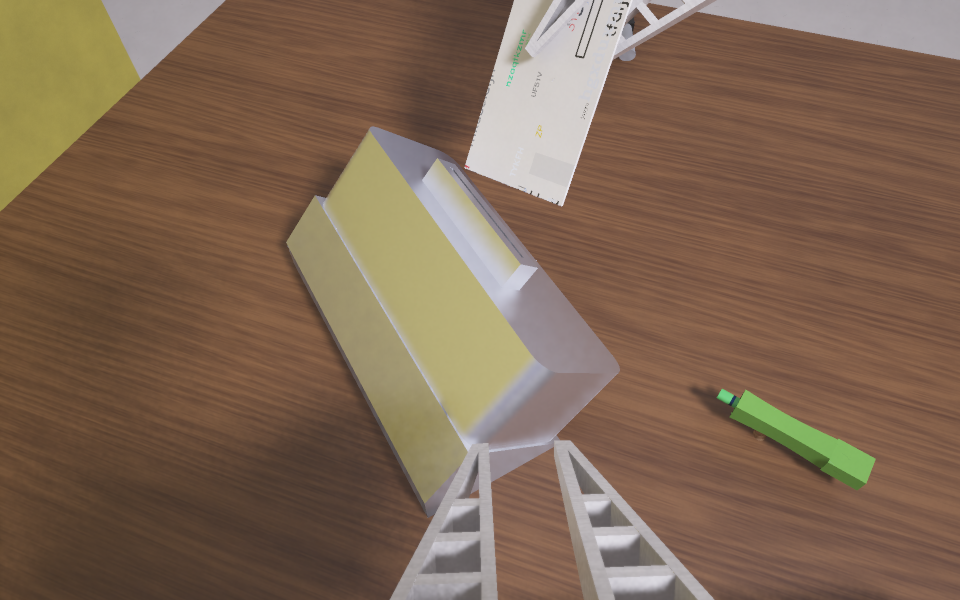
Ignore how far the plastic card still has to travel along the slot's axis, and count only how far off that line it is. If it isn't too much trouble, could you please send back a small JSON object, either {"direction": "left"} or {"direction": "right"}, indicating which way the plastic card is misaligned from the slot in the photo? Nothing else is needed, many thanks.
{"direction": "right"}
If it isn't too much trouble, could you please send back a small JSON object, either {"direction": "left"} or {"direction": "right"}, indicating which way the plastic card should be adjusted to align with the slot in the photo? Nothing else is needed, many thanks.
{"direction": "left"}
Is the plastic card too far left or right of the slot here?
right
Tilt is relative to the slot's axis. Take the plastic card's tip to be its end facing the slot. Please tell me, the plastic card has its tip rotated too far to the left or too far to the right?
Too far to the right.
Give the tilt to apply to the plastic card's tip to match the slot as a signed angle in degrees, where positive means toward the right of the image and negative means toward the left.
-20°
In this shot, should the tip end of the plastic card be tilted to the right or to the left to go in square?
It should be tilted to the left.
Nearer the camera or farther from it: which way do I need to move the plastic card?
Nearer the camera.
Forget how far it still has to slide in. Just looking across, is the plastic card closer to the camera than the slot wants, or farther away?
farther away
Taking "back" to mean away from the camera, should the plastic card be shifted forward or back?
forward
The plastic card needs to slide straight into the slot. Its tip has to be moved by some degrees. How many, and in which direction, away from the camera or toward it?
11 degrees, away from the camera.
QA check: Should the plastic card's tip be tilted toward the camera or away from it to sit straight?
The tip should be tilted 11° away from the camera.
